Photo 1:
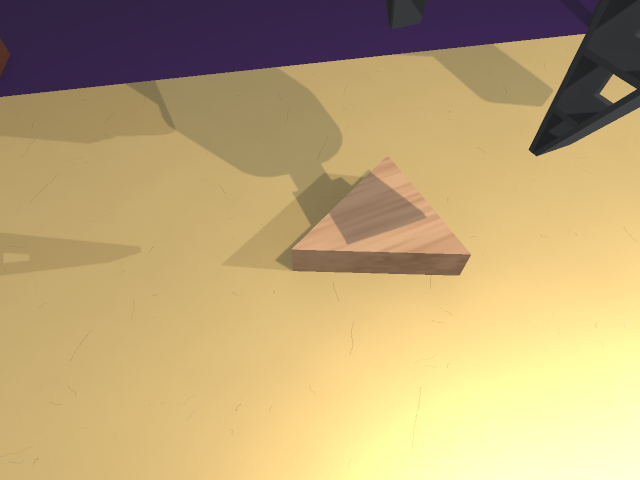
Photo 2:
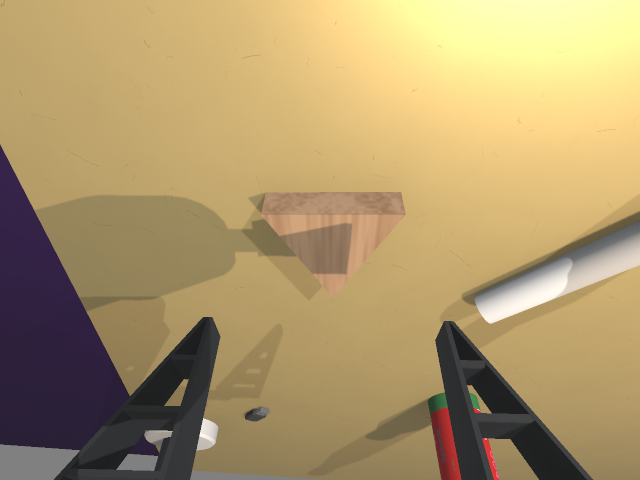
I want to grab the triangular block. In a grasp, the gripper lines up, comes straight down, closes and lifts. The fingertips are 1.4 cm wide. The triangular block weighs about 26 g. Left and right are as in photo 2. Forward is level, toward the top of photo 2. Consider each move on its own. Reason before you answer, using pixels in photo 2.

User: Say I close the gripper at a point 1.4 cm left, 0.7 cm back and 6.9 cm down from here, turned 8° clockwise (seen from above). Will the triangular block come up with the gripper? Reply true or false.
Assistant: Open fingertips: [220, 204] and [378, 222]
Their height above the table: 1.1 cm
Way in: a finger hits the triangular block at [382, 241].
Answer: false

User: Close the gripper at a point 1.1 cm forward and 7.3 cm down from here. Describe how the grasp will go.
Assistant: Open fingertips: [244, 180] and [413, 181]
Their height above the table: 0.7 cm
Way in: clear.
Between the pads: nothing. They close 0.5 cm to the side of it.
Answer: The fingers miss it, and close on air.

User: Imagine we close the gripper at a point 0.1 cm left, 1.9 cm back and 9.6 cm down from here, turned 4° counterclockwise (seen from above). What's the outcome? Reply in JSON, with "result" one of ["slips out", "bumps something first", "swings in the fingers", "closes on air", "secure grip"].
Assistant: Open fingertips: [259, 201] and [397, 195]
Their height above the table: -1.5 cm
Way in: a finger hits the table at [247, 210].
Answer: {"result": "bumps something first"}

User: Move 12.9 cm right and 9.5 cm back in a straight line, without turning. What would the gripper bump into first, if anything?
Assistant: Path of the gripper's tip: [327, 329] to [558, 422]
Height above the table: 8.1 cm to 8.1 cm
Nothing is in the way.
Answer: Nothing
